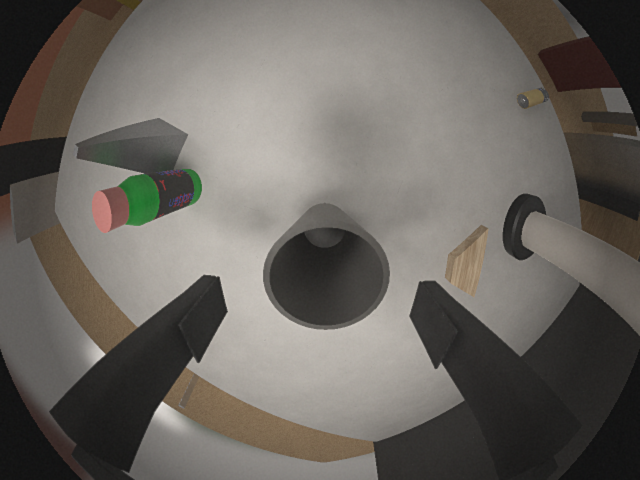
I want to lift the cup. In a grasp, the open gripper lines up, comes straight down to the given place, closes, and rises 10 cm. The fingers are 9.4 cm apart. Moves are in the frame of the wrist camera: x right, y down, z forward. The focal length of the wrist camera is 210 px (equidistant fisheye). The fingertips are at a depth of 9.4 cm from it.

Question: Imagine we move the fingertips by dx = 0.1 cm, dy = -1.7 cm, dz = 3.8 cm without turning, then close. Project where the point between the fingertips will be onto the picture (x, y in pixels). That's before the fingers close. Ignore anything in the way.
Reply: (321, 258)

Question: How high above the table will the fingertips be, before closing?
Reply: 7.2 cm

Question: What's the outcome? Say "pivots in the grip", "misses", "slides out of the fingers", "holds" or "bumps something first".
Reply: holds
